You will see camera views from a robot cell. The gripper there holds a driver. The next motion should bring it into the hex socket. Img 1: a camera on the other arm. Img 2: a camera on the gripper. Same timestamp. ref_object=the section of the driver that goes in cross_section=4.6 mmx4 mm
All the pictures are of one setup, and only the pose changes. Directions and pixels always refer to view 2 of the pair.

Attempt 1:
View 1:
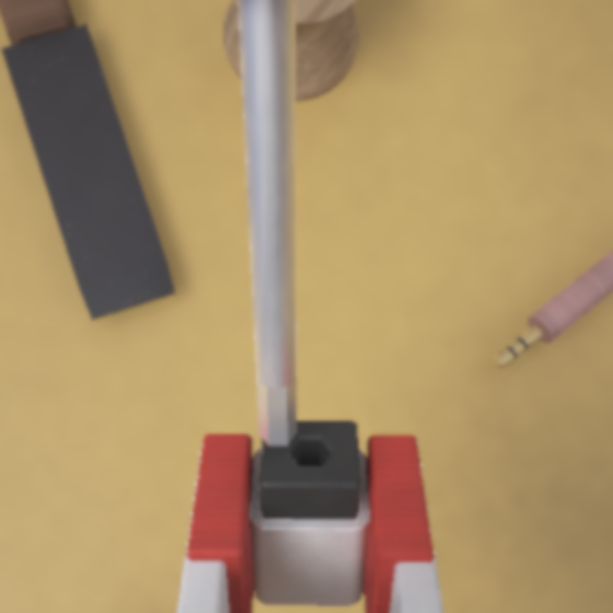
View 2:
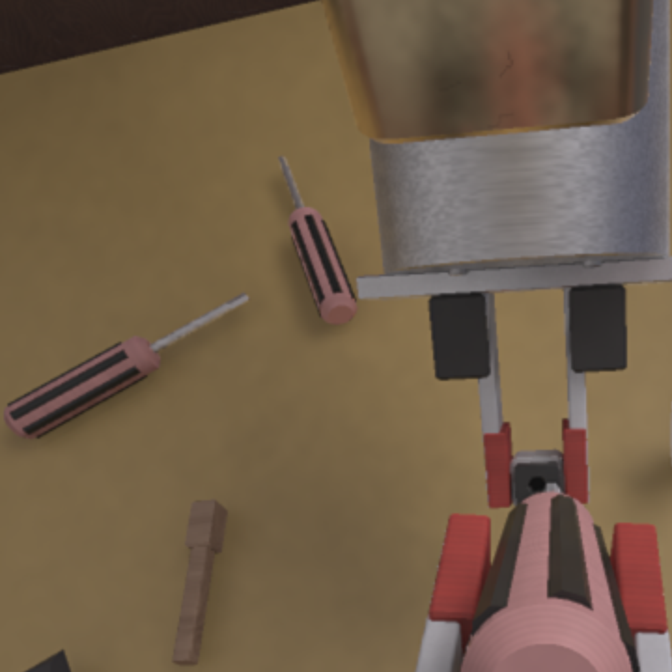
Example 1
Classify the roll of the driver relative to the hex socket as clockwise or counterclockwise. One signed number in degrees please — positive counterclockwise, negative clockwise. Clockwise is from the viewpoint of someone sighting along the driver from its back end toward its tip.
3
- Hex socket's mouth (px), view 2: (537, 485)

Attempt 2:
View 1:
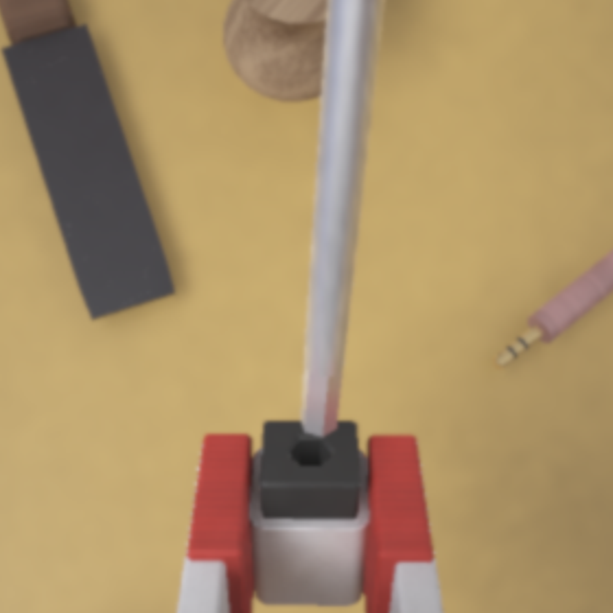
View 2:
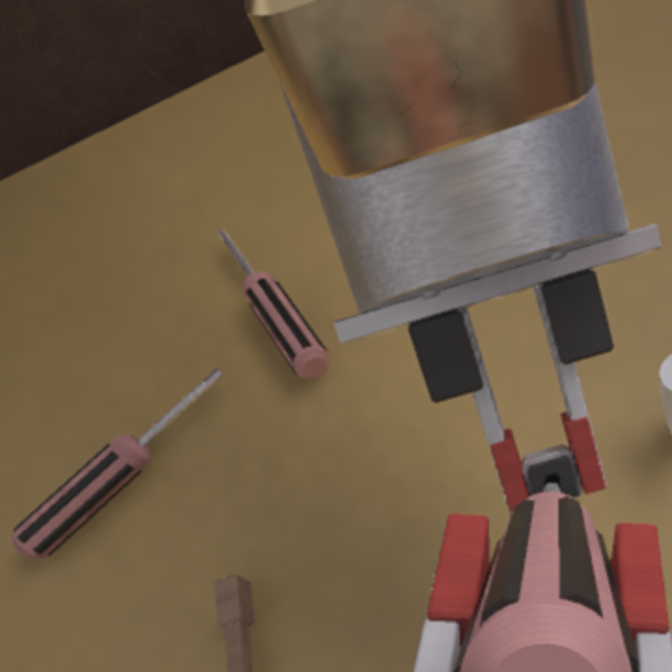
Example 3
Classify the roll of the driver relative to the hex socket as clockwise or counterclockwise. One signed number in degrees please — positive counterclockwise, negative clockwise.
-19
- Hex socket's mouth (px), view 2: (553, 482)

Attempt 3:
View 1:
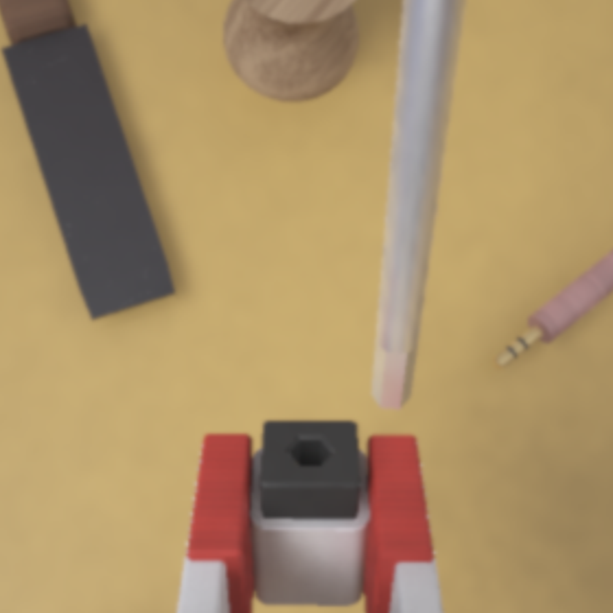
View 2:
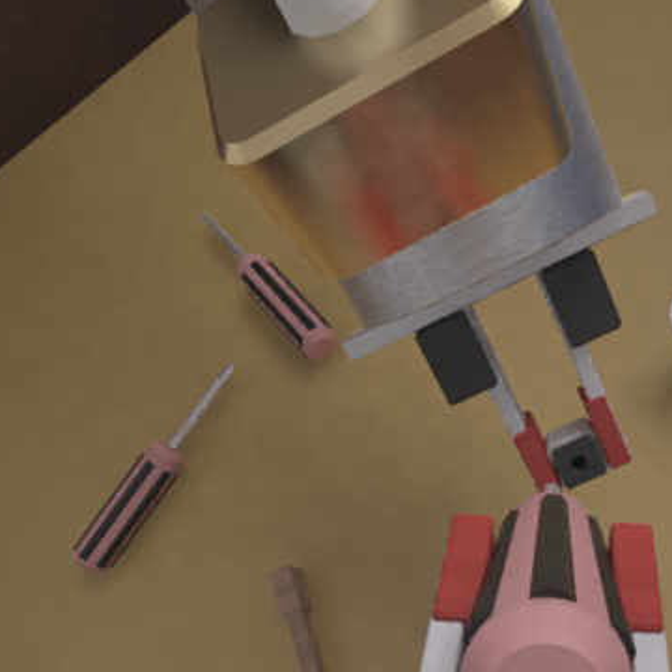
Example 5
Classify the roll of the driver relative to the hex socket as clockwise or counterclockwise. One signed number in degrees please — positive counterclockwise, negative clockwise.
-7
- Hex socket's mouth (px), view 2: (579, 464)
